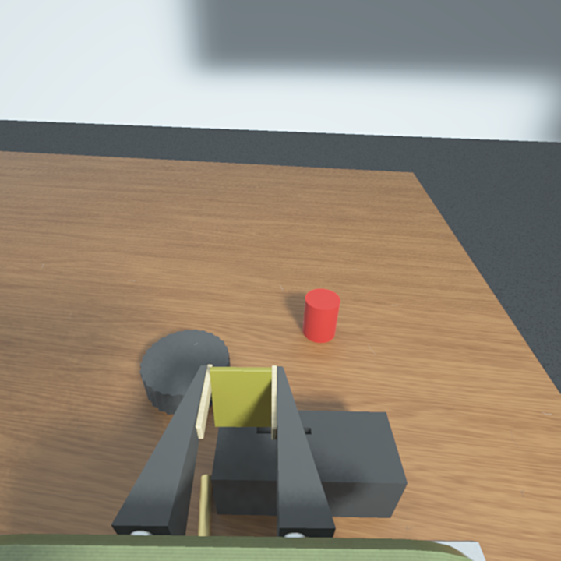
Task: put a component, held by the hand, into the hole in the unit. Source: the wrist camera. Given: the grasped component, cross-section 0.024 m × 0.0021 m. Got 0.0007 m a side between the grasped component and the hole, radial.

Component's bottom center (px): (243, 425)
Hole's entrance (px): (283, 430)
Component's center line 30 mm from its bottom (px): (240, 372)
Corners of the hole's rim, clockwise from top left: (256, 426), (310, 427), (311, 434), (256, 433)
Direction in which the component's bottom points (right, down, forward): [-0.01, 0.88, 0.48]
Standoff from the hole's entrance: 12.0 mm
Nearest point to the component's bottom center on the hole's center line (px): (284, 414)
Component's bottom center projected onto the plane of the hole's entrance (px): (244, 440)
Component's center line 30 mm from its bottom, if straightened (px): (240, 379)
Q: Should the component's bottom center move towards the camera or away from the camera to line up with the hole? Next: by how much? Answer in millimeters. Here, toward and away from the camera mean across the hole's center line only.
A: Away, 4.9 mm
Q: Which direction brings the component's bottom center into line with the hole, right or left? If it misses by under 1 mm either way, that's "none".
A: Right
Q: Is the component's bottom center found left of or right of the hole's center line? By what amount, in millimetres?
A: Left, 18.1 mm
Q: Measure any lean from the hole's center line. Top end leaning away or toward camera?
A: away
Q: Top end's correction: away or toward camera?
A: toward
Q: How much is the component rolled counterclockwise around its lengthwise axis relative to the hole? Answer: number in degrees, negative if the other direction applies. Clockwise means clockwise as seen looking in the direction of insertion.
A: 0
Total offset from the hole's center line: 18.8 mm
